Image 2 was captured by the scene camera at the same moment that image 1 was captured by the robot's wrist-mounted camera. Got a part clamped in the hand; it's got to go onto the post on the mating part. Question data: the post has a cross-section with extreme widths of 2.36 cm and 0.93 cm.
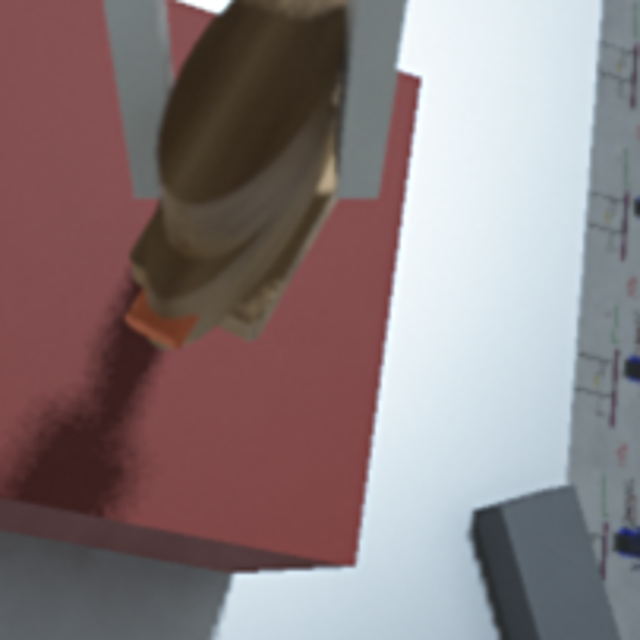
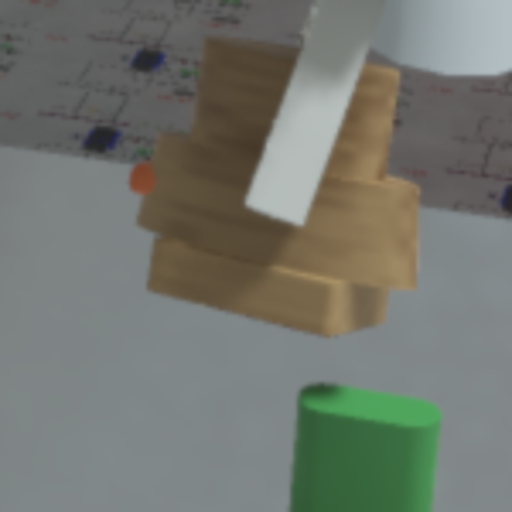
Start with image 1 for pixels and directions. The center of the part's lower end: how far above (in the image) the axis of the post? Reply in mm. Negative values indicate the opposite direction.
-18.1
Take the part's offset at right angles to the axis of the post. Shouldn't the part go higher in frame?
Yes
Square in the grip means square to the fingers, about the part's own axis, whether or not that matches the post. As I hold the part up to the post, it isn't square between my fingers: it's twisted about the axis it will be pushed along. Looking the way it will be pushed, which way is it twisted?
Clockwise
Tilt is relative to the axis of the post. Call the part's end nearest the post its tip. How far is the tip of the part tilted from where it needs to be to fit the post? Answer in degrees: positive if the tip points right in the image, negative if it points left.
+16.6°
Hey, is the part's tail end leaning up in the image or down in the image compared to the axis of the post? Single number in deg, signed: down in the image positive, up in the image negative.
-3.6
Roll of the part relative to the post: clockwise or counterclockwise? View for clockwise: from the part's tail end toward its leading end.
Clockwise
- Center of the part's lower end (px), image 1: [249, 214]
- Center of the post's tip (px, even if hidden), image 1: [271, 137]
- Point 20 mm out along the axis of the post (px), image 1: [314, 88]
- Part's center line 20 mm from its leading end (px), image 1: [252, 157]
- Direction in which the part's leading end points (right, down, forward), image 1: [-0.02, 0.29, 0.96]
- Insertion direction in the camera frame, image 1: [-0.31, 0.21, 0.93]
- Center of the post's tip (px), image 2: [369, 404]
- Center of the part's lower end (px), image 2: [264, 307]
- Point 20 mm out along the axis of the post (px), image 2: [379, 296]
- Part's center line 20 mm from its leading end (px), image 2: [281, 188]
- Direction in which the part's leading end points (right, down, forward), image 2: [-0.12, 0.98, 0.13]
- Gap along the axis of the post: 12.3 mm
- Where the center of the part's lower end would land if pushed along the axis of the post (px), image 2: [260, 372]
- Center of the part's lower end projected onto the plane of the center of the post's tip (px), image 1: [226, 238]
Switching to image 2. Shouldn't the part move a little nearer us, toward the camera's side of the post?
Yes
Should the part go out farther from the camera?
No
